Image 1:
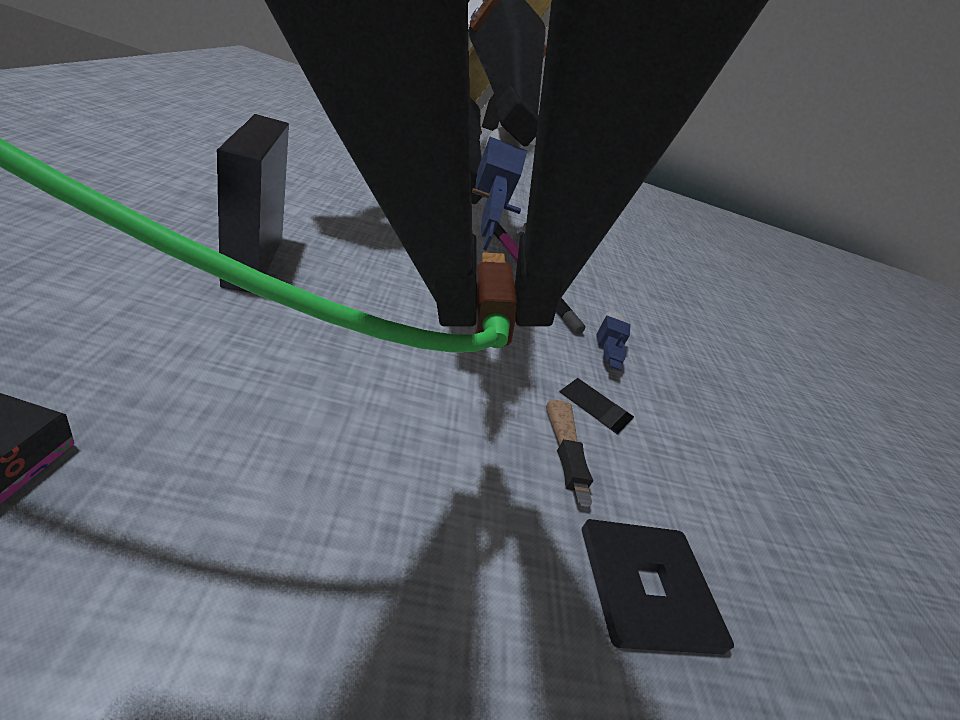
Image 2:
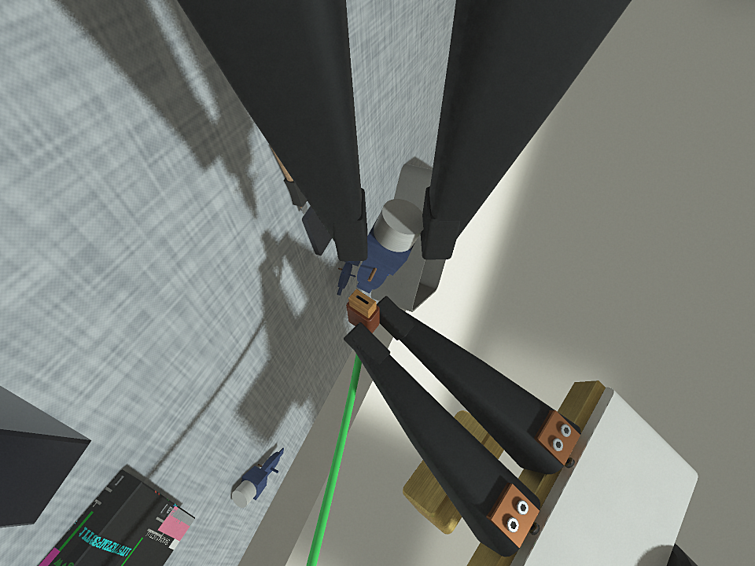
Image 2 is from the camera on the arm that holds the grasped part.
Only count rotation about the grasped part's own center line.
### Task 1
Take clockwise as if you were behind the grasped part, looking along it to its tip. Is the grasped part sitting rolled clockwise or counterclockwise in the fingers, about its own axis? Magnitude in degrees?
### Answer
23 degrees clockwise
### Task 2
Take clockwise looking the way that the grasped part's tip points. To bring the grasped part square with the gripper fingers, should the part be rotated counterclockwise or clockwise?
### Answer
counterclockwise
